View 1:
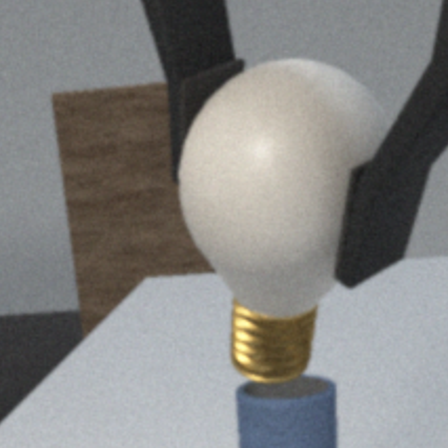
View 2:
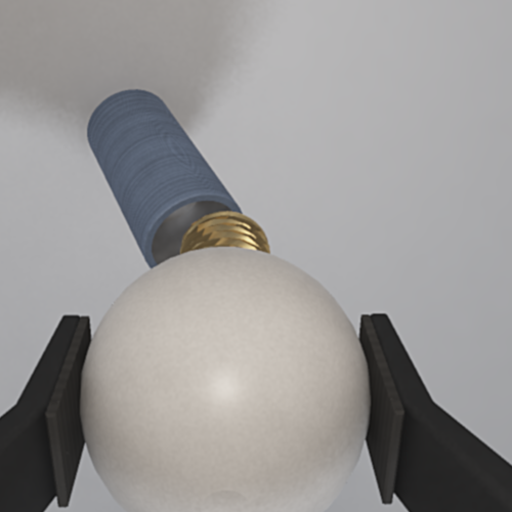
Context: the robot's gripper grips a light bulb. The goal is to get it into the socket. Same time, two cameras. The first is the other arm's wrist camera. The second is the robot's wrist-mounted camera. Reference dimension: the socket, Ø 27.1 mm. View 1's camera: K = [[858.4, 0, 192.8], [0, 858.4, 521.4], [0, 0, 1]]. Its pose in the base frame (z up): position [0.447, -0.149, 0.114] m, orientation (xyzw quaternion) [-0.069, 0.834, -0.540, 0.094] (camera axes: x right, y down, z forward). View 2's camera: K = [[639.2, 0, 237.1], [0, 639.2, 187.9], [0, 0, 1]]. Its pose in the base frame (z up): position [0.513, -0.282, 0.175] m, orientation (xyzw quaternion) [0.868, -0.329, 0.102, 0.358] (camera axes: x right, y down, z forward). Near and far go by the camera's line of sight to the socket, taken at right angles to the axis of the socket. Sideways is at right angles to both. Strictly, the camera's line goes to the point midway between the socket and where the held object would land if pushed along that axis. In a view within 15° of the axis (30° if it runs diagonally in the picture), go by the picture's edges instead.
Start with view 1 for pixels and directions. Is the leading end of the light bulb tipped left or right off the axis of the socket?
Left
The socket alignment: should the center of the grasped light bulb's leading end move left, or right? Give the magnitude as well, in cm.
0.5 cm right
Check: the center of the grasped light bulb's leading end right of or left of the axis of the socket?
Left
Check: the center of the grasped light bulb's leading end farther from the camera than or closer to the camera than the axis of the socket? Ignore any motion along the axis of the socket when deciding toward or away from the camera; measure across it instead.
Farther
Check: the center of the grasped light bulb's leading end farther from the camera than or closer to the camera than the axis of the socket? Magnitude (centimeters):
0.4 cm farther
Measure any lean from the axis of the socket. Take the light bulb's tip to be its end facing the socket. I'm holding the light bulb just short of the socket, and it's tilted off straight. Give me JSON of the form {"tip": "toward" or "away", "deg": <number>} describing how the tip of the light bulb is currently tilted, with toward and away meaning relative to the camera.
{"tip": "away", "deg": 26}
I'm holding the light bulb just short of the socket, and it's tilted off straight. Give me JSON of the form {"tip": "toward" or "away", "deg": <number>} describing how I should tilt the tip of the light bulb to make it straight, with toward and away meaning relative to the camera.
{"tip": "toward", "deg": 26}
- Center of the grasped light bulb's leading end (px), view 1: (269, 359)
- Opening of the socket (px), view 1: (285, 386)
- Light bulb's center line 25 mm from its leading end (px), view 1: (276, 292)
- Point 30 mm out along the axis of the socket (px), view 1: (281, 289)
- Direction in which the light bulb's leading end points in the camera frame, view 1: [-0.01, 0.64, 0.77]
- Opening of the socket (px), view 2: (195, 238)
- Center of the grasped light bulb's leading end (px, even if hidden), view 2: (225, 249)
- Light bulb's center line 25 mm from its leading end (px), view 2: (225, 296)
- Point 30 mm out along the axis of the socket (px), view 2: (237, 308)
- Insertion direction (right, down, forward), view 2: [-0.41, -0.55, 0.72]
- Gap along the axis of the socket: 0.8 cm
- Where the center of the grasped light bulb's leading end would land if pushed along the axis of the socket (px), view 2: (214, 232)
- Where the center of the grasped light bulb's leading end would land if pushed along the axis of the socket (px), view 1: (270, 384)
